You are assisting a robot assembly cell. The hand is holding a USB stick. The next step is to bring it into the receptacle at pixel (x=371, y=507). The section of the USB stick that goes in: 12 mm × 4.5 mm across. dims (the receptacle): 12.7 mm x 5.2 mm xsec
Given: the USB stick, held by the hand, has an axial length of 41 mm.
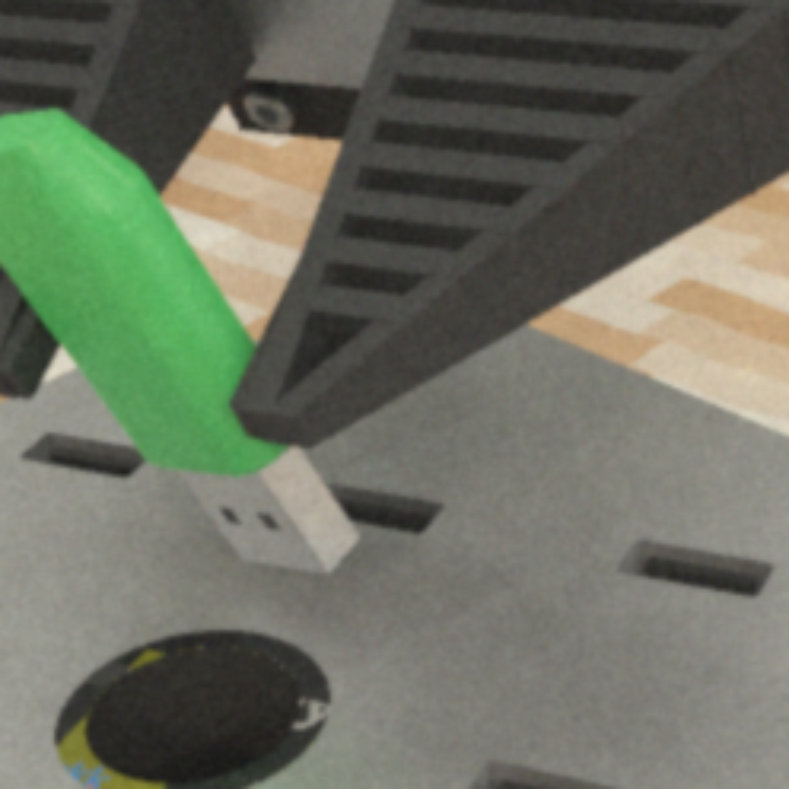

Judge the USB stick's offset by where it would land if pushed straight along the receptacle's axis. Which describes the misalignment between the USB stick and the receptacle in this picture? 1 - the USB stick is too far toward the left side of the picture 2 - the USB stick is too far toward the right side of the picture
1
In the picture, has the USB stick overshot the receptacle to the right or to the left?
It has overshot to the left.
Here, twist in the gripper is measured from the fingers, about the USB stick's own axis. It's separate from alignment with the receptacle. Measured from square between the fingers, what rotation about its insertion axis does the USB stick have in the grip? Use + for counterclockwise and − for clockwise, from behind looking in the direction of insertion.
-14°
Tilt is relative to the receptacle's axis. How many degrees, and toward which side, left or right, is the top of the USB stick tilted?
22 degrees, left
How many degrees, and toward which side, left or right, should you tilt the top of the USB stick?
22 degrees, right
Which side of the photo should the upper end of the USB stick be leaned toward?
The right.
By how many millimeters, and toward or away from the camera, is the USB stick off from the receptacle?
11.3 mm toward the camera.
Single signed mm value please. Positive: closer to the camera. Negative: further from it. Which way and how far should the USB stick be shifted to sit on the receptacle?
-11.3
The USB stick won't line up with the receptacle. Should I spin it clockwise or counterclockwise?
Spin it 16° counterclockwise.
